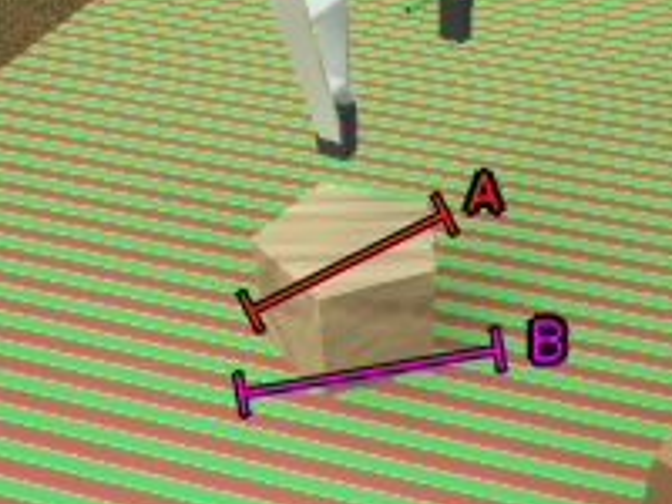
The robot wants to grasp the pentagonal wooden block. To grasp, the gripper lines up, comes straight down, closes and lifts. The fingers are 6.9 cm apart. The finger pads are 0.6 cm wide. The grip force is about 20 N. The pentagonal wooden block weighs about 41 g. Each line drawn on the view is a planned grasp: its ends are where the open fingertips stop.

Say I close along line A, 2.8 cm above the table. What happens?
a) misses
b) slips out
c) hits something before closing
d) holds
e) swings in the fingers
d
